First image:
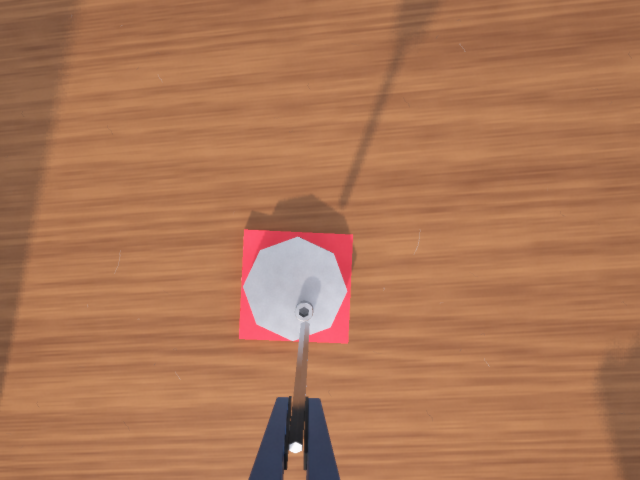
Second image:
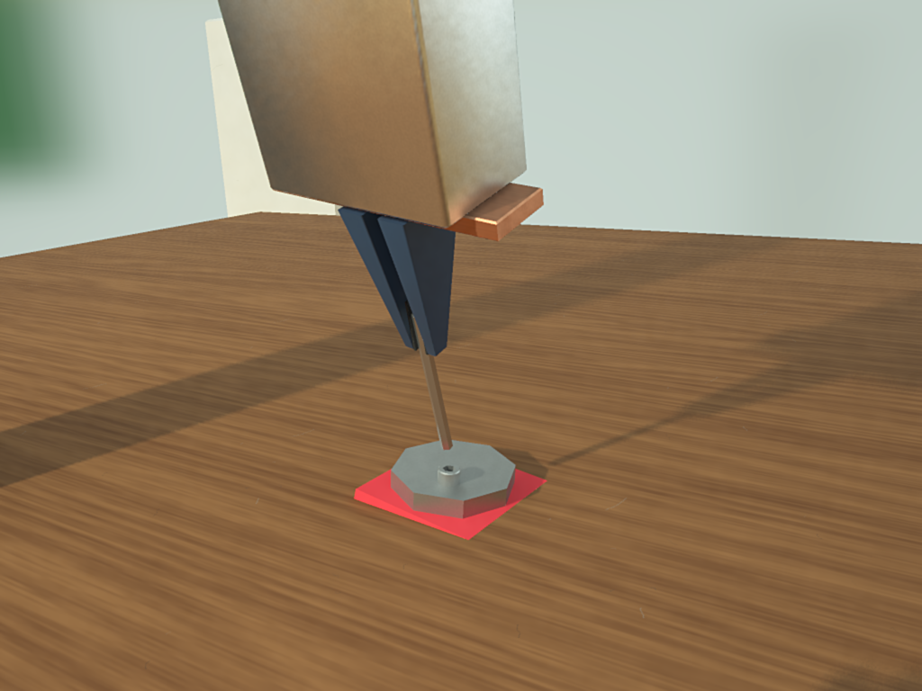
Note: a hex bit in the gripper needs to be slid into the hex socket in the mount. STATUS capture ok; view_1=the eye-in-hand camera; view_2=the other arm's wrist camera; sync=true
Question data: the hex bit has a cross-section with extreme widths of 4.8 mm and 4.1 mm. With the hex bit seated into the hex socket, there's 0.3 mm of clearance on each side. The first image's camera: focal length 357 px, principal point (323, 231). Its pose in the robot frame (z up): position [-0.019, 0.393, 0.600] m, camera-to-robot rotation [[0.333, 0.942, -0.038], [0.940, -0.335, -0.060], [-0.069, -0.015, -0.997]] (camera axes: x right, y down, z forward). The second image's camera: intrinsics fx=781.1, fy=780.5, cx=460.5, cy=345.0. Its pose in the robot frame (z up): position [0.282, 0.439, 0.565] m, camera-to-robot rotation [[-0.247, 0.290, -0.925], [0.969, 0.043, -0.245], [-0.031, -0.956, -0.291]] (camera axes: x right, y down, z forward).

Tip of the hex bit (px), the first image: (305, 325)
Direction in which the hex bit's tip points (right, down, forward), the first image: [0.00, -0.31, 0.95]
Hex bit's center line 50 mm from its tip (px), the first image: (298, 412)
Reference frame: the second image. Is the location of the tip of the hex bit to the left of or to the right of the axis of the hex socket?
Left
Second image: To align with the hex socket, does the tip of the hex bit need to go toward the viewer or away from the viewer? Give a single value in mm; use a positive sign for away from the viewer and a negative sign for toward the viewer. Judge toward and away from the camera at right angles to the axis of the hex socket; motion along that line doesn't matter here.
3.5
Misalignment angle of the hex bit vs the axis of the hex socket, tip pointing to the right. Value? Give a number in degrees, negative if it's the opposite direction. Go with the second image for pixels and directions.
11
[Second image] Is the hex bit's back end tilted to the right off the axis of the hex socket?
No
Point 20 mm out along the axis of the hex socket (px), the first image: (302, 322)
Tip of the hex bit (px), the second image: (447, 446)
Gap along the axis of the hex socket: 11.4 mm
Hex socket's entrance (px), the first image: (303, 312)
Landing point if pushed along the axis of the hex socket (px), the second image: (446, 472)
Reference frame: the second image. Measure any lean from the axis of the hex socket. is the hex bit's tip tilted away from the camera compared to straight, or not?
yes
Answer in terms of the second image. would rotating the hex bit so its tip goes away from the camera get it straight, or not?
no
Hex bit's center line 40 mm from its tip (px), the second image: (429, 365)
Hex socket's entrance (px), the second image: (449, 468)
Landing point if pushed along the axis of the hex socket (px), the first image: (306, 319)
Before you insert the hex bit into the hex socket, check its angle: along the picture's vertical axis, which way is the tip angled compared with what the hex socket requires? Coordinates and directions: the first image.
Up
